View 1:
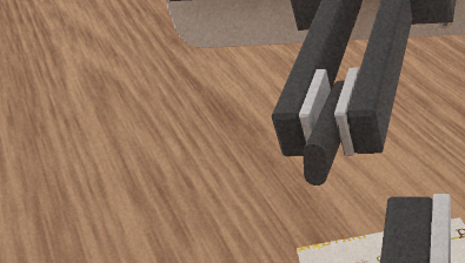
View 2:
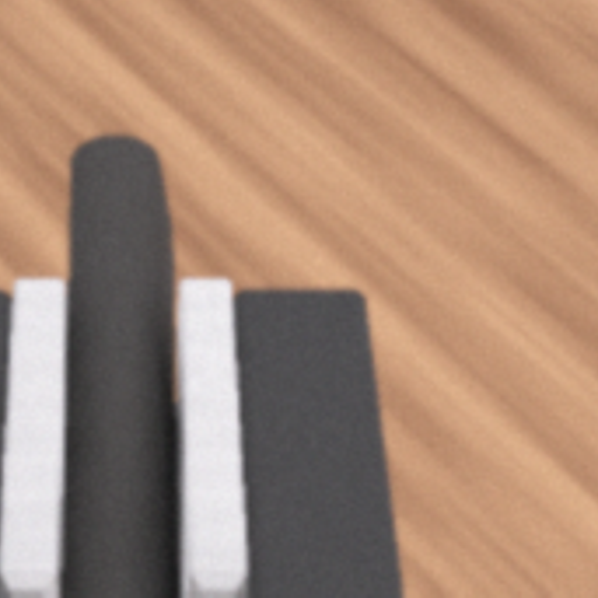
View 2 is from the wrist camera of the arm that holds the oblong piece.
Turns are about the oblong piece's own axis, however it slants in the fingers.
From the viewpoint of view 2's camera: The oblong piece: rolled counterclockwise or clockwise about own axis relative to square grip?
counterclockwise
